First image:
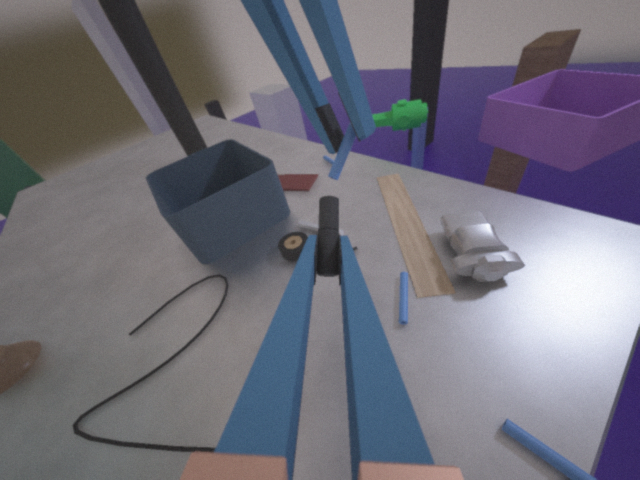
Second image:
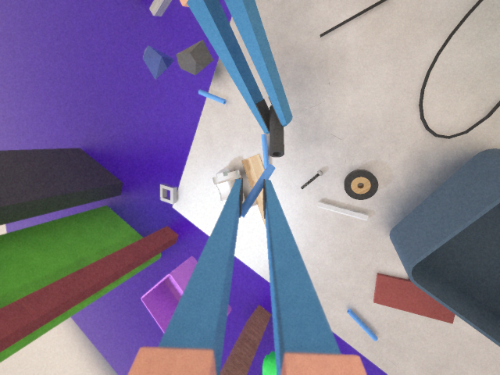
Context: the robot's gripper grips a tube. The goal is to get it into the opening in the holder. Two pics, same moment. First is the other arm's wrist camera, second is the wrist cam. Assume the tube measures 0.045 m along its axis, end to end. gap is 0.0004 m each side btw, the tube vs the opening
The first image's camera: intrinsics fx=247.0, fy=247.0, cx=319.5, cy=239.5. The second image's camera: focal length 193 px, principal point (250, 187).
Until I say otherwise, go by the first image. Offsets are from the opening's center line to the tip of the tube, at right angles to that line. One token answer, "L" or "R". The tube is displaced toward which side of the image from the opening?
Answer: R

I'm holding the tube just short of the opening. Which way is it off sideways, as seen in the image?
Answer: Right.

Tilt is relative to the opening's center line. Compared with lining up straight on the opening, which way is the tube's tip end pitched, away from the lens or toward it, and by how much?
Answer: Away from the lens, 21.5°

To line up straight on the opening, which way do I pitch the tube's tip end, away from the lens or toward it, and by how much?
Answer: Toward the lens, 21.5°

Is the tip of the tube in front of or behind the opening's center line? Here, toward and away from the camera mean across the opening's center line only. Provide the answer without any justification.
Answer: in front

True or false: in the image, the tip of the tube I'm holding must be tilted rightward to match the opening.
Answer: True

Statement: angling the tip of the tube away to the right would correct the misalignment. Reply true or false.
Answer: true
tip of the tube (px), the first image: (332, 178)
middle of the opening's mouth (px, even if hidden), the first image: (329, 200)
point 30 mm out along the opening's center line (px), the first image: (330, 157)
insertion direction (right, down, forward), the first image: [-0.03, 0.96, -0.28]
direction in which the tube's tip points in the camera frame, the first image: [-0.38, 0.92, 0.10]
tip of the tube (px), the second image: (271, 166)
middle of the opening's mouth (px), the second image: (276, 154)
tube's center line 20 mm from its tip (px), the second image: (258, 187)
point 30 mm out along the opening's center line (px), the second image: (277, 189)
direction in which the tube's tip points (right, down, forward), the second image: [0.53, -0.80, 0.28]
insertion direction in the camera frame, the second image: [0.03, -0.95, 0.31]
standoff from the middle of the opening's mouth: 12 mm
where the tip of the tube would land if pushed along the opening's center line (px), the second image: (271, 152)
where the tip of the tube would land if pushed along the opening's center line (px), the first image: (332, 196)

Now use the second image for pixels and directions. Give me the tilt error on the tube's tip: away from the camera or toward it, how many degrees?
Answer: Away from the camera, 5.6°

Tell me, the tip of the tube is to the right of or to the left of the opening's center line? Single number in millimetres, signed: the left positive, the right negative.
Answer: 4

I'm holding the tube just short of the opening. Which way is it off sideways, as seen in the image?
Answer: Left.
